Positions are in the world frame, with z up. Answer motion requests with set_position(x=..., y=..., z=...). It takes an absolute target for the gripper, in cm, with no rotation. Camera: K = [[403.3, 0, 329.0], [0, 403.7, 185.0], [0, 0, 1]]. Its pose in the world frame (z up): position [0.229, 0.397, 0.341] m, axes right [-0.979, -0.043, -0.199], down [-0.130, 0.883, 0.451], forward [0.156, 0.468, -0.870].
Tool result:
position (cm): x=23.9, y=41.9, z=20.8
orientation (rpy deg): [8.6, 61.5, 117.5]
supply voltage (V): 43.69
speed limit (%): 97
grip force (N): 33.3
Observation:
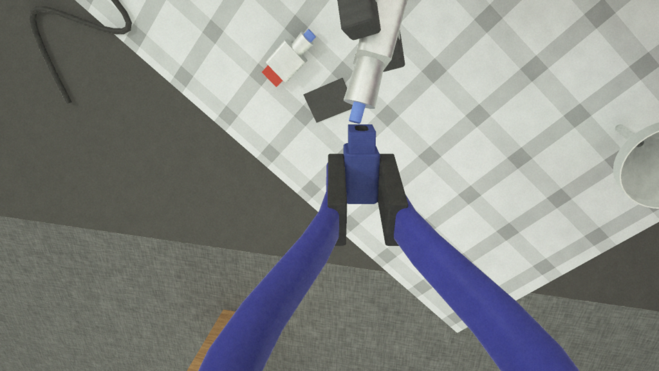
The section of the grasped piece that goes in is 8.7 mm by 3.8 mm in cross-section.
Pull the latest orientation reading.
[8.6, 61.5, 117.5]
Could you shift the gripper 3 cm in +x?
set_position(x=26.9, y=41.9, z=20.8)
